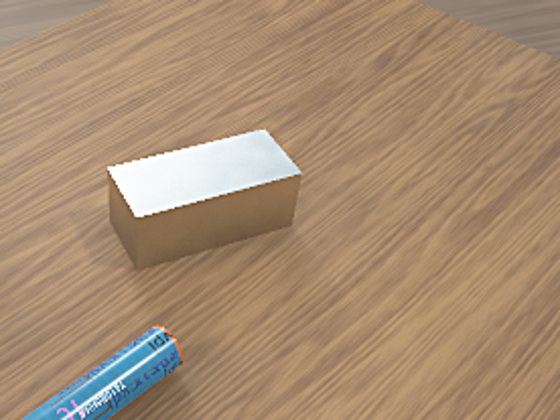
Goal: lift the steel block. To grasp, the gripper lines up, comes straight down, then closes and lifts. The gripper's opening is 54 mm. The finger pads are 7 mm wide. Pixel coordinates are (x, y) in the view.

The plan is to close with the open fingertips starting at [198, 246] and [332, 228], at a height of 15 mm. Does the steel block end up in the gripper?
No.
